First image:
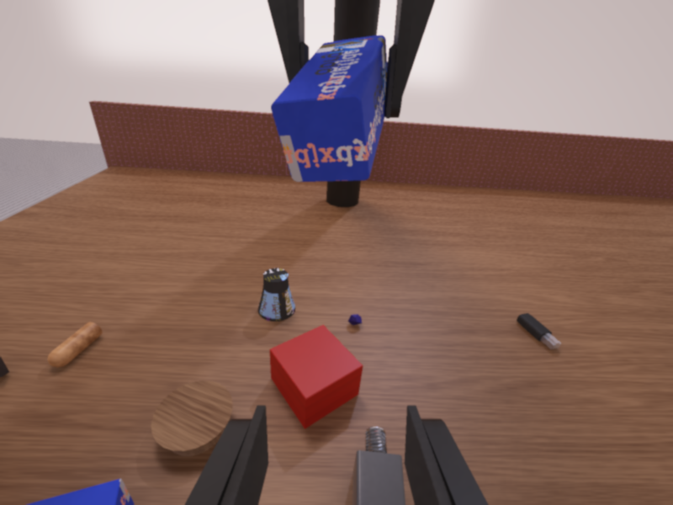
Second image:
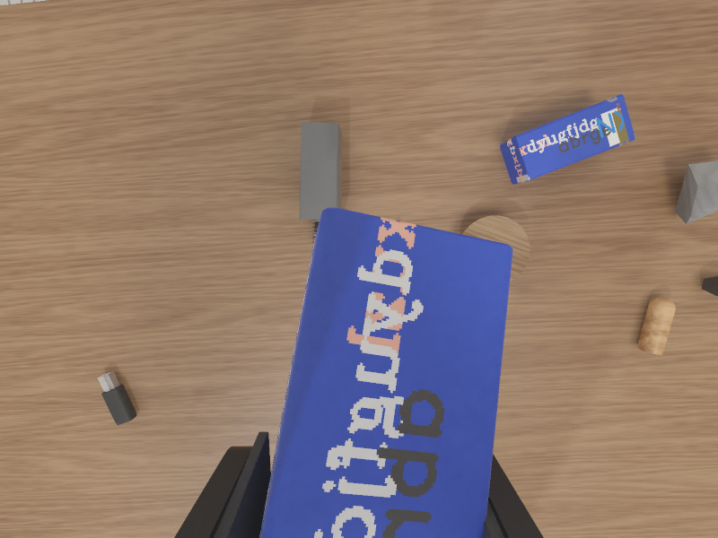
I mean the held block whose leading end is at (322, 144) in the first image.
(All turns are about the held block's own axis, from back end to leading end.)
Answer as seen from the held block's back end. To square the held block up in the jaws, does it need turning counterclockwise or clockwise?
counterclockwise
